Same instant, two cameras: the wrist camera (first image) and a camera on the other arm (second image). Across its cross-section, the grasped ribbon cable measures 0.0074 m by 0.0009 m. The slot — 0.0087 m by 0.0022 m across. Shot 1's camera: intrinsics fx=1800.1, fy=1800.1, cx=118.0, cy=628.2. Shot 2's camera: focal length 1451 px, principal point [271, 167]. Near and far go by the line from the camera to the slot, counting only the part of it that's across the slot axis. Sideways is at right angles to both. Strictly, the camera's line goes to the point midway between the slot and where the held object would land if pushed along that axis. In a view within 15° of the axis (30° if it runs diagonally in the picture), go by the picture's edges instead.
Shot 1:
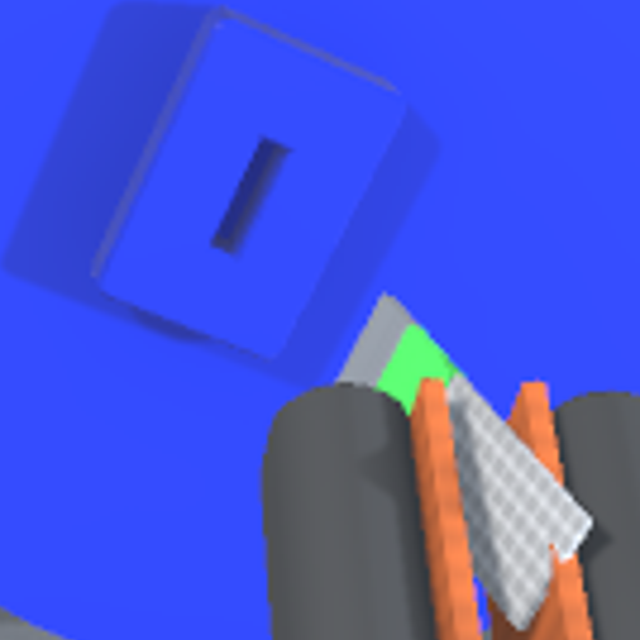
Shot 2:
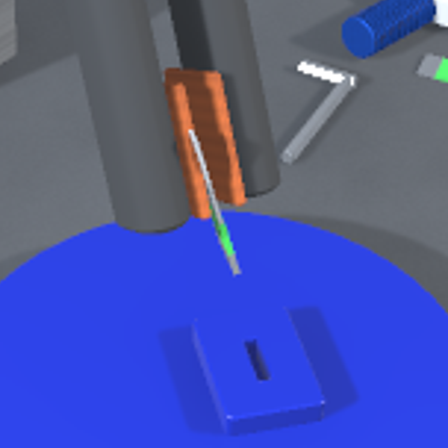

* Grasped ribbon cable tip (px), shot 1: [361, 345]
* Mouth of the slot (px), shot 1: [249, 199]
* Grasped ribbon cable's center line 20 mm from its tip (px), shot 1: [506, 519]
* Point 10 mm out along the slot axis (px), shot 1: [270, 245]
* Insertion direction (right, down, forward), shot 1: [-0.08, -0.52, 0.85]
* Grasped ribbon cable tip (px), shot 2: [230, 258]
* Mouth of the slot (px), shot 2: [258, 358]
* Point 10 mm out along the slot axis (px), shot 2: [261, 311]
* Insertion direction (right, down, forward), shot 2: [-0.07, 0.79, 0.61]
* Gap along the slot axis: 20.9 mm
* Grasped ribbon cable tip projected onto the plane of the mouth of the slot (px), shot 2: [223, 359]
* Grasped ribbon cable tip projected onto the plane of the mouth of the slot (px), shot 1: [306, 237]

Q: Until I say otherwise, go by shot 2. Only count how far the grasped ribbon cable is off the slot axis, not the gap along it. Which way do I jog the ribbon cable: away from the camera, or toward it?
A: away

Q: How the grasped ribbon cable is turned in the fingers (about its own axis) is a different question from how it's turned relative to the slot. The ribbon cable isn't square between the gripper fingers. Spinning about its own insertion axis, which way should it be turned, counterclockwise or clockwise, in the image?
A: counterclockwise

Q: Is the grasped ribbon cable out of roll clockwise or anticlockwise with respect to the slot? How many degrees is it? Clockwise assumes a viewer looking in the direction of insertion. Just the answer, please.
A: Anticlockwise, 2°

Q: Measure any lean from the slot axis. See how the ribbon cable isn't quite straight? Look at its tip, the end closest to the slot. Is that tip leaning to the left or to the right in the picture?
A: Right

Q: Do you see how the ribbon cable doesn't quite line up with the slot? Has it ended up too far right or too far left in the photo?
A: It's ended up too far left.

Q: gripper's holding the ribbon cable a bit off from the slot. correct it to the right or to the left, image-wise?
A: to the right

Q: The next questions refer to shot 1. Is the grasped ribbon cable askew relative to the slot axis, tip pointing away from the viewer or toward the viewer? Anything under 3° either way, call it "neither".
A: Toward

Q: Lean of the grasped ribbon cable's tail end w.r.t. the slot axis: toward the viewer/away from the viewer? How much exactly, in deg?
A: Away, 13°
